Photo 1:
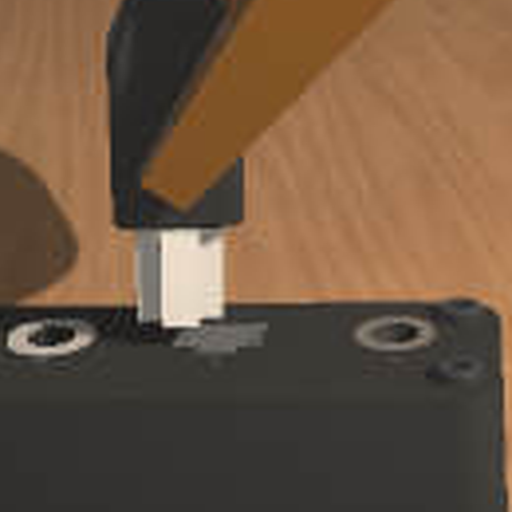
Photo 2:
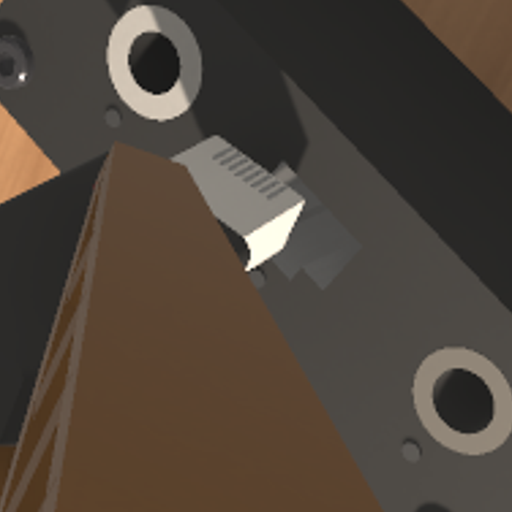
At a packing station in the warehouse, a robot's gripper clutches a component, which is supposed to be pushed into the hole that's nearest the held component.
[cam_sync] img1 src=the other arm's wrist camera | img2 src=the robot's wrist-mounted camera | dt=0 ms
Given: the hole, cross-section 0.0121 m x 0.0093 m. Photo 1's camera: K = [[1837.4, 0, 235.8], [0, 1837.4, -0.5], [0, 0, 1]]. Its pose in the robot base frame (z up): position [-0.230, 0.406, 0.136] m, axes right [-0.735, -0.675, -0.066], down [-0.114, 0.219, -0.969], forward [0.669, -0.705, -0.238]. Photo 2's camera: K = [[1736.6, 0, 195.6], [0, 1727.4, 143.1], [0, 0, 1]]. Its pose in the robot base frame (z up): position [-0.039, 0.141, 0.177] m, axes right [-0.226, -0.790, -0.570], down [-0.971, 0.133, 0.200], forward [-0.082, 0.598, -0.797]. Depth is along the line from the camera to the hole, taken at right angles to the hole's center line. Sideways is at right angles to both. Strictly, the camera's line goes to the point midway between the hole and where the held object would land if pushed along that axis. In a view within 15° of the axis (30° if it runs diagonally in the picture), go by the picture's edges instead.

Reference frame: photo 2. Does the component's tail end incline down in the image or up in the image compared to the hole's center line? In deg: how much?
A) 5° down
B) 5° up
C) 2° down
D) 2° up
A

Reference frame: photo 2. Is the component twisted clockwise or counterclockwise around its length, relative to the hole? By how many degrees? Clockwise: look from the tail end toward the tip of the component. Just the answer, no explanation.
Counterclockwise, 11°

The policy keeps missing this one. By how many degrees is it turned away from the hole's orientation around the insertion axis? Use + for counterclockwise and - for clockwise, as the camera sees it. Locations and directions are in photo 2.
11°

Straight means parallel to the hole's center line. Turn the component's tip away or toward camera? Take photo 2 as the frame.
away

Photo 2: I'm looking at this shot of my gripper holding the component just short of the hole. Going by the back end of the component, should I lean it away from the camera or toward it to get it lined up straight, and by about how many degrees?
Toward the camera, 3°

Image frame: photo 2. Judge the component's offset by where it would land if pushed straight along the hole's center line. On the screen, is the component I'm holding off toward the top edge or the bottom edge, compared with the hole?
top

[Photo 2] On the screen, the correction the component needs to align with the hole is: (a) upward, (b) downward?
(b) downward

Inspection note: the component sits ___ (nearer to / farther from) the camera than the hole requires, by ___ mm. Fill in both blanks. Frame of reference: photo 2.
Farther from, 2 mm

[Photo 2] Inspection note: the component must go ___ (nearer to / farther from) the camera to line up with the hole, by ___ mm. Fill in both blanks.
Nearer to, 2 mm
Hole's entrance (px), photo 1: (220, 334)
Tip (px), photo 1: (179, 309)
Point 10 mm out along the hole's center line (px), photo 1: (215, 267)
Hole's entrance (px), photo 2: (302, 225)
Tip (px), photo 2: (250, 190)
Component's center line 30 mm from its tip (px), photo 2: (66, 299)
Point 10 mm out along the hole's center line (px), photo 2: (249, 249)
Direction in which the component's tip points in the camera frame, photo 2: [0.56, -0.30, 0.77]
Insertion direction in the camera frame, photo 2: [0.57, -0.20, 0.80]
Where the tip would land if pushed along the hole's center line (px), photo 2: (269, 182)
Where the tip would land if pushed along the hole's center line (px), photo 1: (181, 333)
